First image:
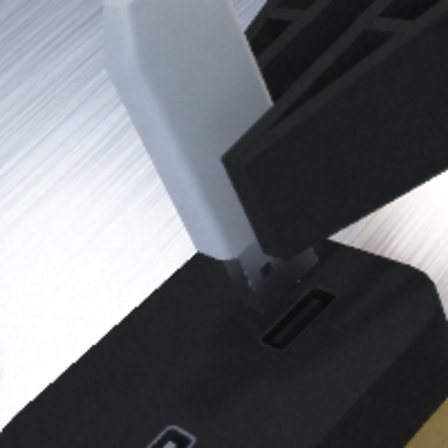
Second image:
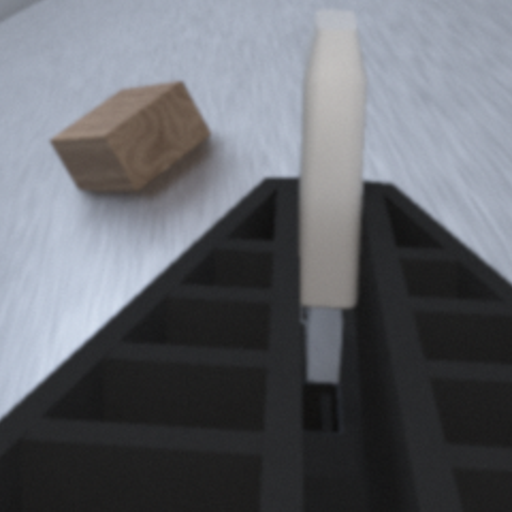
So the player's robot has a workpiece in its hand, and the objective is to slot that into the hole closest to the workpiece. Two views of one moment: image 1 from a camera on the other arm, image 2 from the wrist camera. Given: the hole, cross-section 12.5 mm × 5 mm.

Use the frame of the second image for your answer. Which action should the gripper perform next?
It's lined up and straight, so guide it straight in.
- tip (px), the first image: x=281, y=283
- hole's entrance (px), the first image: x=298, y=318
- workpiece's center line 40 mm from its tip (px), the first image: x=174, y=46
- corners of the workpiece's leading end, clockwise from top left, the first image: x=243, y=306, x=298, y=254, x=319, y=261, x=264, y=315
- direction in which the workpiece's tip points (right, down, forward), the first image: [0.35, 0.77, 0.54]
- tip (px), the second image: x=321, y=360
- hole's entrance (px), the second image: x=320, y=407
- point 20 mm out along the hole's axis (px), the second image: x=325, y=275
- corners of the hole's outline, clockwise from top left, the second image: x=302, y=382, x=336, y=384, x=339, y=433, x=302, y=431
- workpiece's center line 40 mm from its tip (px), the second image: x=333, y=84
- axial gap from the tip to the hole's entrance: 7.1 mm
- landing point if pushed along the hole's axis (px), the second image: x=320, y=406
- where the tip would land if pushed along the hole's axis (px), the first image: x=298, y=319
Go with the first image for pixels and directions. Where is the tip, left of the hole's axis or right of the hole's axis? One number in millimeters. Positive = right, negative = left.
-0.2
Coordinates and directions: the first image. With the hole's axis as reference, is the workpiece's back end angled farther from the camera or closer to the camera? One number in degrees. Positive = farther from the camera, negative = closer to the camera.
0
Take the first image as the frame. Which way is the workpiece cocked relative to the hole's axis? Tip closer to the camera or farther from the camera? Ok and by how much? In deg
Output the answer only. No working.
0°
